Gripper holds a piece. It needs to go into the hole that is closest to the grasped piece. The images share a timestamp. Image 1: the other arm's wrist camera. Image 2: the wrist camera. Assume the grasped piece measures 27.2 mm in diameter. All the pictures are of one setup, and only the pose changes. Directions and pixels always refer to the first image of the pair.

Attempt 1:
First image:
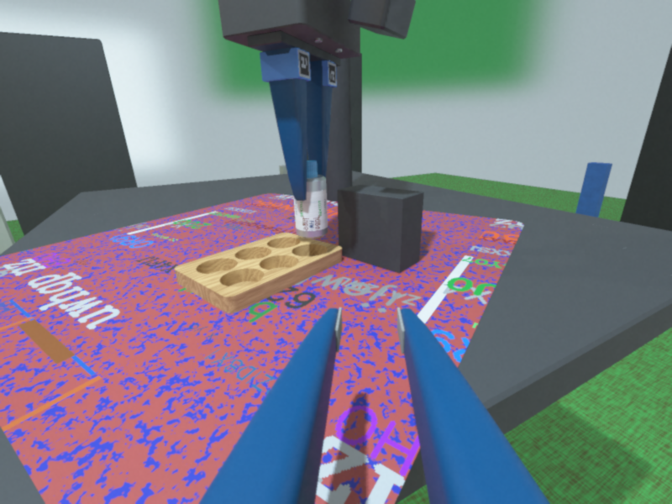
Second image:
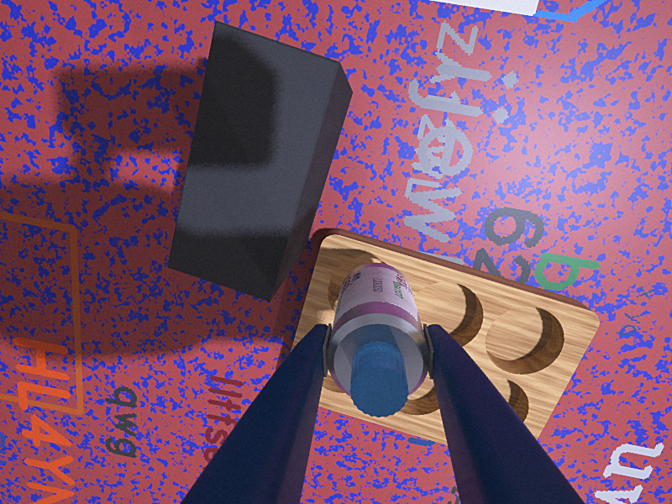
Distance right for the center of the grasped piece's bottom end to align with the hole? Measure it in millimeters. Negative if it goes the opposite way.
-3.2
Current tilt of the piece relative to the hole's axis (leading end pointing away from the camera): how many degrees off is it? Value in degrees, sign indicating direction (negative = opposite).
+1
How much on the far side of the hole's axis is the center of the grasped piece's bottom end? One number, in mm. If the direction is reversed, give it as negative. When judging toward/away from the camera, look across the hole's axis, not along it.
-6.8
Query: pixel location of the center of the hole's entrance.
[309, 250]
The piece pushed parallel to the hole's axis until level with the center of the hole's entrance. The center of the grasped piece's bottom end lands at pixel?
[313, 252]
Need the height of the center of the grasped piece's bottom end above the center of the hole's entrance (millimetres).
17.0 mm

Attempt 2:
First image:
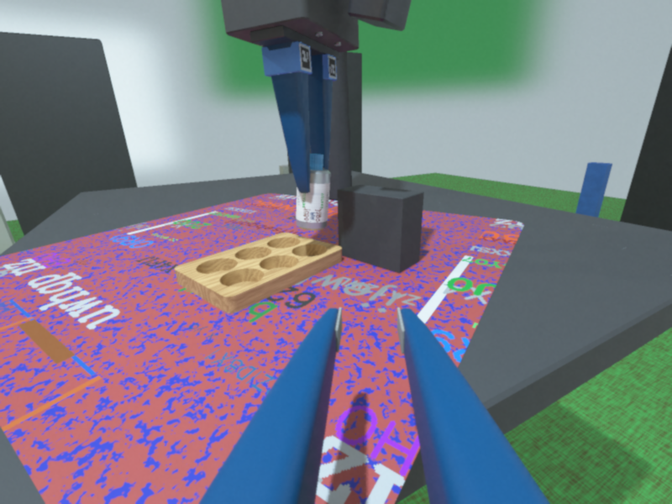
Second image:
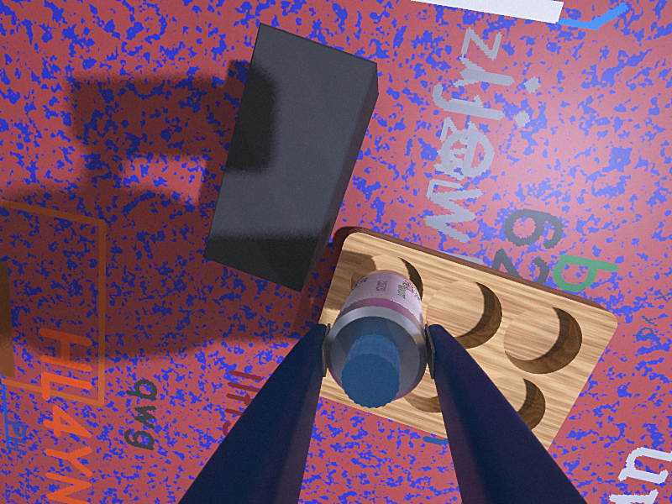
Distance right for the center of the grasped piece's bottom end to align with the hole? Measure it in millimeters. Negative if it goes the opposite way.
-2.8
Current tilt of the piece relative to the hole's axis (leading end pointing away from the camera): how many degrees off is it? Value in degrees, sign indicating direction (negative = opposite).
-1
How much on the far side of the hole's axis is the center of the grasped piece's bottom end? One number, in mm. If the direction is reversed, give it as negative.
-0.8
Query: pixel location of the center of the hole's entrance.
[309, 250]
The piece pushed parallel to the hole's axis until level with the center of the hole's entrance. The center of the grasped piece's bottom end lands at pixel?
[312, 250]
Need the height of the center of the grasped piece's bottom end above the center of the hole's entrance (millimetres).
22.0 mm

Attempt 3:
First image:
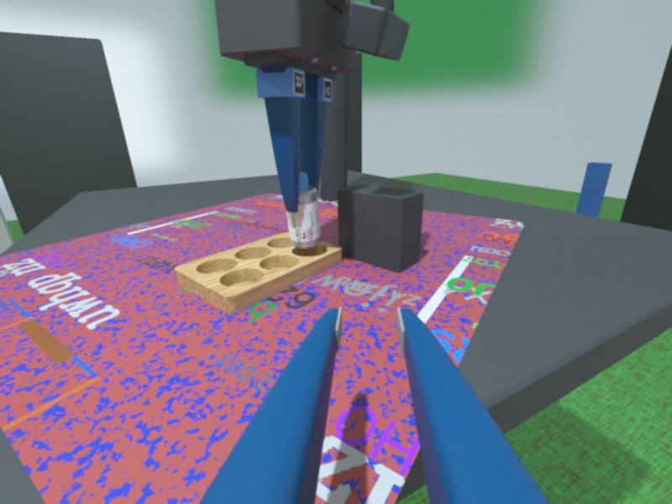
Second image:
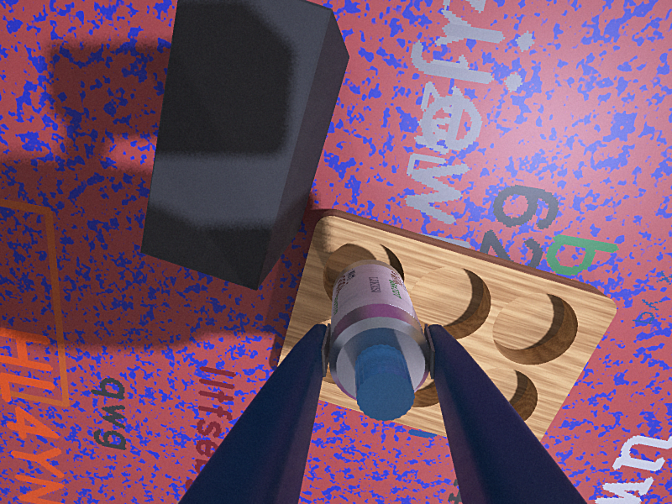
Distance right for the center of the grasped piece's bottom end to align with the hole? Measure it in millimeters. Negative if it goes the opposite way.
+2.8
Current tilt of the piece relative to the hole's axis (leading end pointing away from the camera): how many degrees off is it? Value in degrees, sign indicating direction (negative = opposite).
+4
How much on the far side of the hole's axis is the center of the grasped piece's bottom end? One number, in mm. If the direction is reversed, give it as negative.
-0.9
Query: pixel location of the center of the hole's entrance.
[309, 250]
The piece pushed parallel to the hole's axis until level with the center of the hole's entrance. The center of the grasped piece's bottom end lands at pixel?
[306, 250]
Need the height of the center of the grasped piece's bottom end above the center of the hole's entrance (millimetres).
7.1 mm

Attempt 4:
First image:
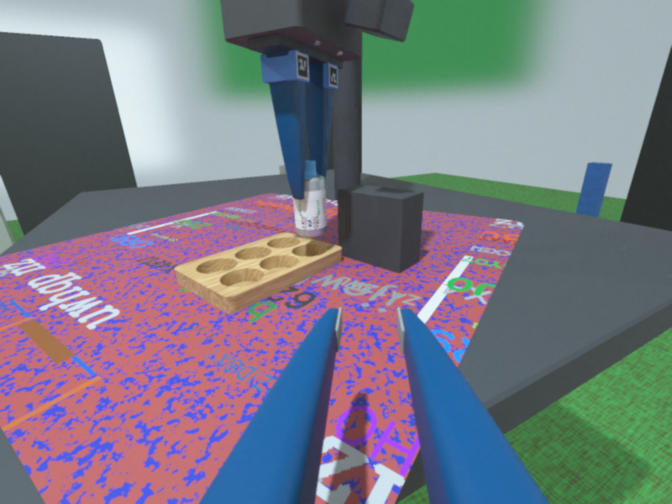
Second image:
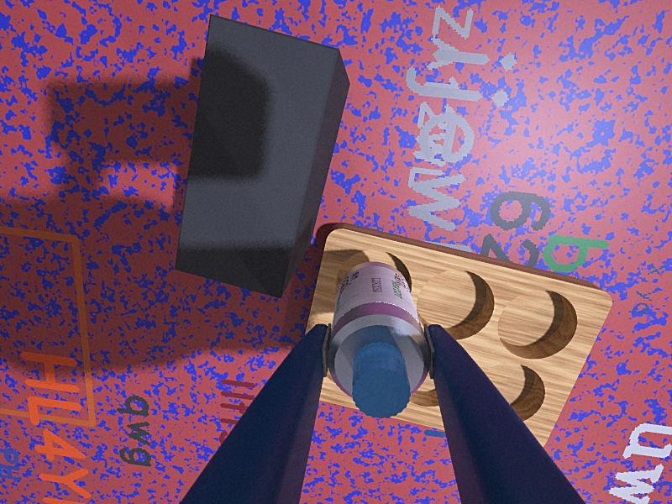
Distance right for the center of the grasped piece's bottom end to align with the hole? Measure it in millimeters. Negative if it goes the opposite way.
-2.9
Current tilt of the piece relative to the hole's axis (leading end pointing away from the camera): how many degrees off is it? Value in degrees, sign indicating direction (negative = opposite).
+1
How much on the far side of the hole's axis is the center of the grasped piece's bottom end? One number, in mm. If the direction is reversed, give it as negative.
-1.4
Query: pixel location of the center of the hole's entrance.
[309, 250]
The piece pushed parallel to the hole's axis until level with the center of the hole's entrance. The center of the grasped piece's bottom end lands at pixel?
[312, 250]
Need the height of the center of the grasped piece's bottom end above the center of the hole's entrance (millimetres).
16.5 mm

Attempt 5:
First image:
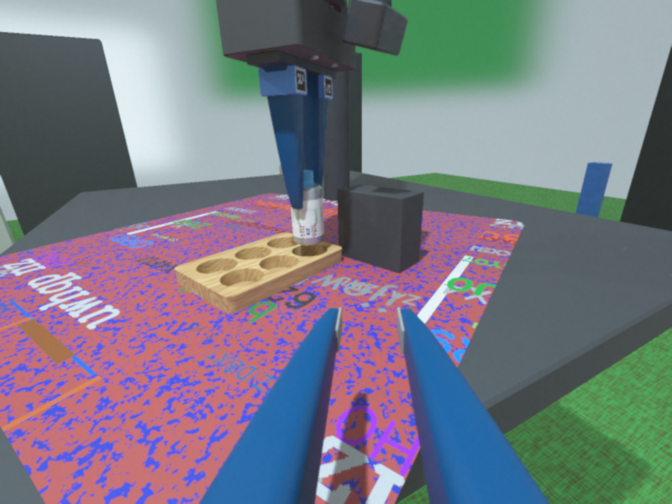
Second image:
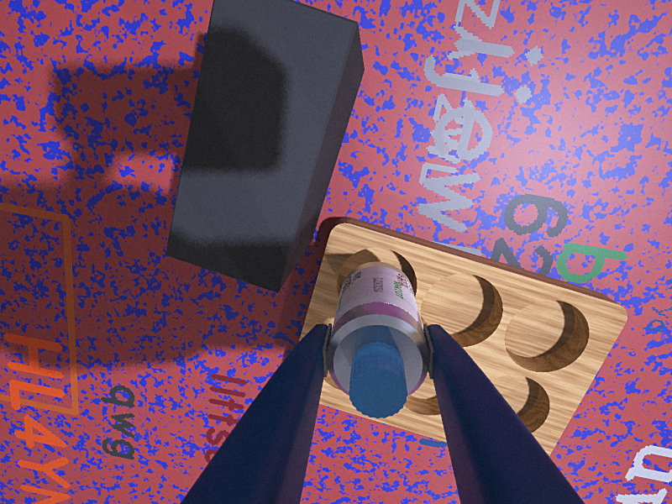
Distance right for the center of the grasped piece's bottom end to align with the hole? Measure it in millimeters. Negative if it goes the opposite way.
0.0
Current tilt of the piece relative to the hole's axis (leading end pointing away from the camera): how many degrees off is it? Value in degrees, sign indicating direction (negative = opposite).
0
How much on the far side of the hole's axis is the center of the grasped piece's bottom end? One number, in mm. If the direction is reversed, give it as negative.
0.0
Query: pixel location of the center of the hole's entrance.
[309, 250]
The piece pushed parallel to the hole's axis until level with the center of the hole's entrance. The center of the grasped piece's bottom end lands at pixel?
[309, 250]
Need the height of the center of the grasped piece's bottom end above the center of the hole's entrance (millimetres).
8.6 mm

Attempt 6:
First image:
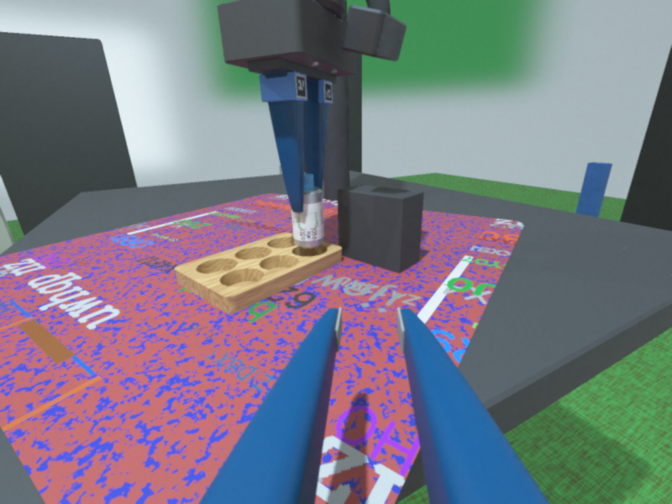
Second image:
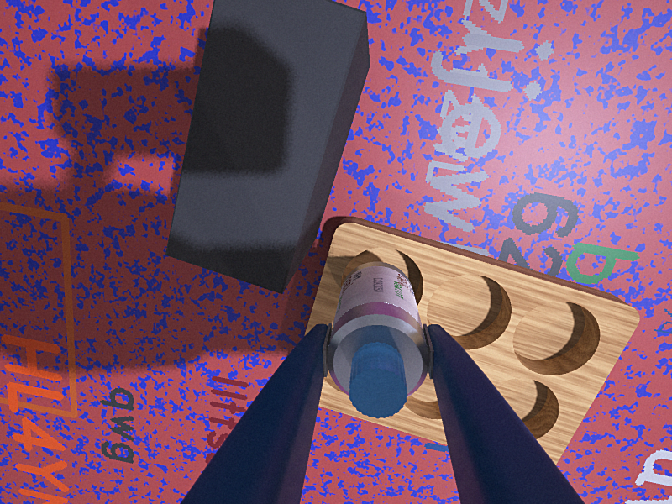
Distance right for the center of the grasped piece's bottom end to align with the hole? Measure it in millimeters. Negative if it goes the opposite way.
-0.2
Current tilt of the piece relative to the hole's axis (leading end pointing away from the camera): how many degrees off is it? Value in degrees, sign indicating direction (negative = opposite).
0
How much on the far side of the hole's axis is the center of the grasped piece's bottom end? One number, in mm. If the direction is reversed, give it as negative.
+2.2
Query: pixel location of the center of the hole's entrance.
[309, 250]
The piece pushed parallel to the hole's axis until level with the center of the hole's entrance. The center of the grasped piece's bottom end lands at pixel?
[309, 249]
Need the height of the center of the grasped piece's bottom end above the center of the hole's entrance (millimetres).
5.2 mm
